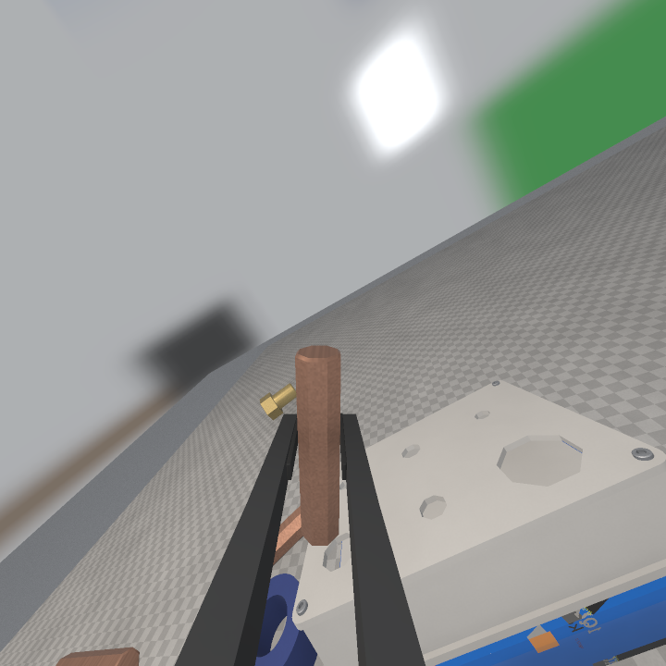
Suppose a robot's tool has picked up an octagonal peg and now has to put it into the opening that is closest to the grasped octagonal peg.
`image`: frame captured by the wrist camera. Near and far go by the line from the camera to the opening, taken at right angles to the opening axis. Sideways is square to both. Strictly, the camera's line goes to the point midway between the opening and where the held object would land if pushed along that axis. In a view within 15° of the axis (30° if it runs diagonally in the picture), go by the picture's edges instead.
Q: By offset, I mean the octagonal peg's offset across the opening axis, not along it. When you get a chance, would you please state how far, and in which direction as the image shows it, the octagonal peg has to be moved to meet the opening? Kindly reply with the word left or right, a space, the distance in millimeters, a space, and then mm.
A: right 2.2 mm

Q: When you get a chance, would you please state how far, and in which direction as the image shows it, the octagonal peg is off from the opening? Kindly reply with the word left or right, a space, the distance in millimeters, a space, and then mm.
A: left 2.2 mm

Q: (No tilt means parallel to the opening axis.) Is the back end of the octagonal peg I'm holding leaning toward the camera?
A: Yes.

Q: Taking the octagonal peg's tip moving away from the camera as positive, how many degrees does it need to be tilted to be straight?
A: -27°

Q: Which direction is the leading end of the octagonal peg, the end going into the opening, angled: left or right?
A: left

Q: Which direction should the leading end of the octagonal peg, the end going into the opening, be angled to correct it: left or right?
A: right

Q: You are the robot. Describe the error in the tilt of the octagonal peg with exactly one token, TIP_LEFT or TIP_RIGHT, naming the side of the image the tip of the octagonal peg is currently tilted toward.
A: TIP_LEFT
